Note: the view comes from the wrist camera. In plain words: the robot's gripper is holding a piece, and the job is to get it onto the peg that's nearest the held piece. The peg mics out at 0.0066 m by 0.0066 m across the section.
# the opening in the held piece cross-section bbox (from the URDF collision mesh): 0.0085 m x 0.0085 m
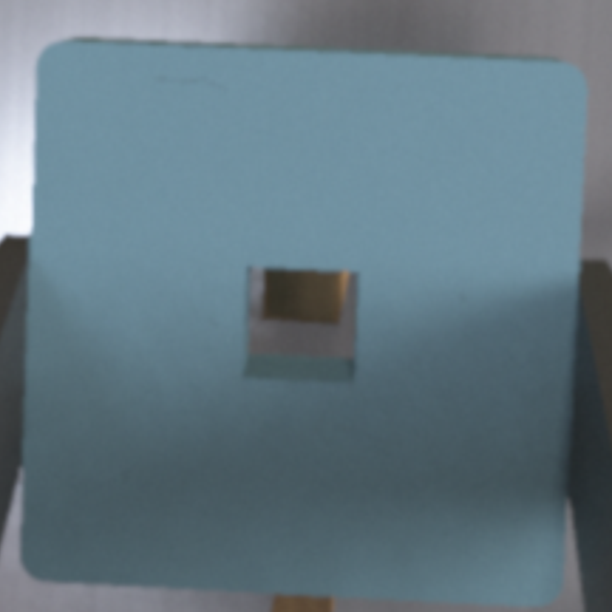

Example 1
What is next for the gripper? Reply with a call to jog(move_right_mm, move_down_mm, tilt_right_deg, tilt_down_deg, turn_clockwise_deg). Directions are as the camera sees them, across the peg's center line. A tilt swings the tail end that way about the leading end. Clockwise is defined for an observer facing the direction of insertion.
jog(-0.5, -0.4, -2, -2, 1)
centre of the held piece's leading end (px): (303, 303)
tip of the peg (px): (302, 284)
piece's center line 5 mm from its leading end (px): (301, 317)
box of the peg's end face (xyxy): [267, 249, 336, 319]
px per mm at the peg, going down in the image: 11.8
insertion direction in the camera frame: [0.06, -0.01, 1.00]
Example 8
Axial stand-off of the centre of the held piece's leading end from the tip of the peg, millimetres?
Can't tell exactly from nearly end-on: probably 0 to 12 mm. A look from the side would settle it.
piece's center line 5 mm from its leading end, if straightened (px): (299, 315)
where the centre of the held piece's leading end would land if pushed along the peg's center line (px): (307, 289)
